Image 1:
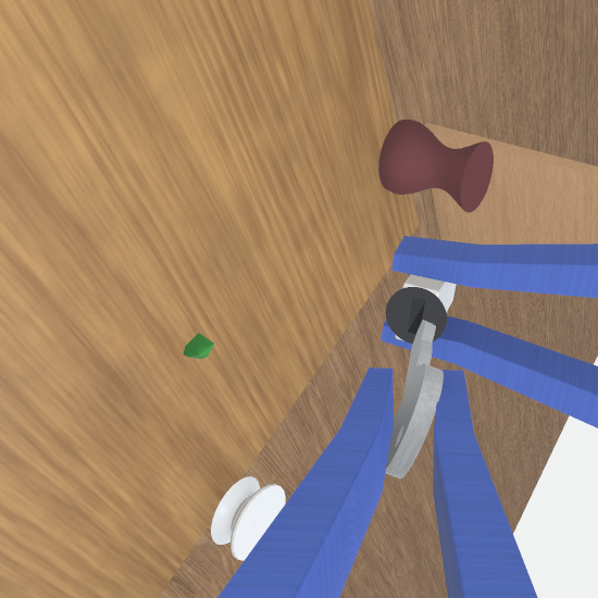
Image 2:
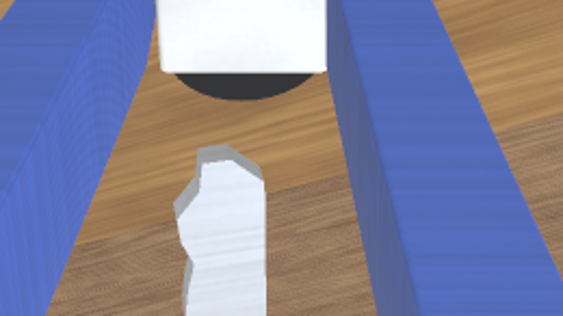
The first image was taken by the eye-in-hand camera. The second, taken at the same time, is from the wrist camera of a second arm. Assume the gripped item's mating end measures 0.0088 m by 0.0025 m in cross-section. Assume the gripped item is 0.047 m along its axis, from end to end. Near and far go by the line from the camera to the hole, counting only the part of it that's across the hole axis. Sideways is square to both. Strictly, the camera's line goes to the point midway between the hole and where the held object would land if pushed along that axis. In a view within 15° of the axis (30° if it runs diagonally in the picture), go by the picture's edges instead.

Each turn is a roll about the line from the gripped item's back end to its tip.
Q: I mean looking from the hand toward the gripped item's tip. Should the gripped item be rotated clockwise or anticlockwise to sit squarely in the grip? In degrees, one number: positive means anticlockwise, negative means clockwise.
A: 23
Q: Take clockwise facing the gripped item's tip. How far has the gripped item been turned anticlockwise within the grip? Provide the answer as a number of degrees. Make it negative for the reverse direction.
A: 23
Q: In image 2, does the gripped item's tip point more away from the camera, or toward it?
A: toward
